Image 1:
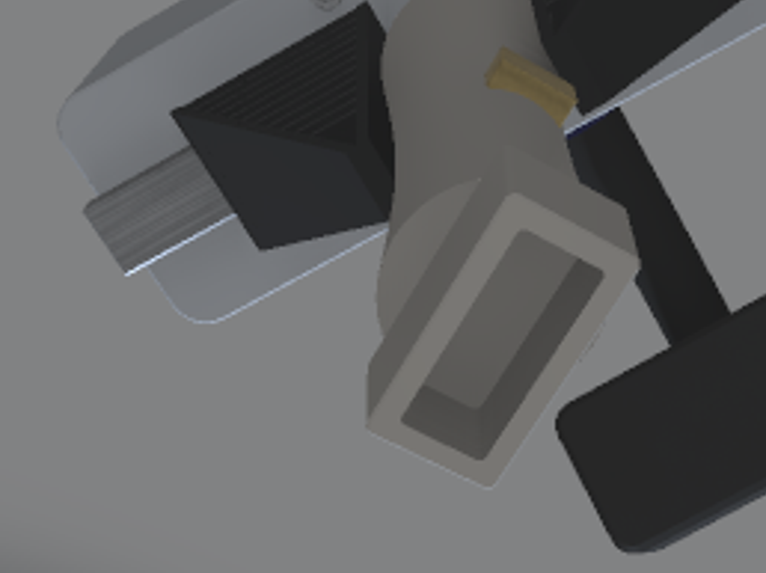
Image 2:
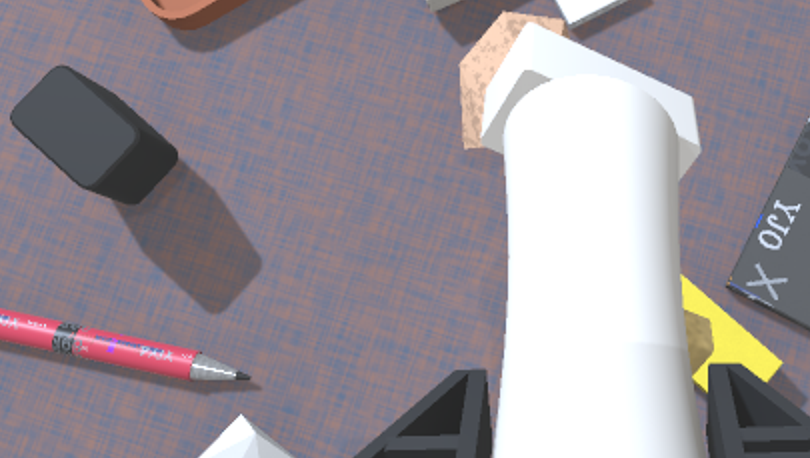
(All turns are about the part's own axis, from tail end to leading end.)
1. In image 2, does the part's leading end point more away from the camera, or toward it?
away
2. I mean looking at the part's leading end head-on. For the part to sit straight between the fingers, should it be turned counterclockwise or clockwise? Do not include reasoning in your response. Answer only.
clockwise
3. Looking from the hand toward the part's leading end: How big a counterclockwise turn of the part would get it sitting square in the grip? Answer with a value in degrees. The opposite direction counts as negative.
30
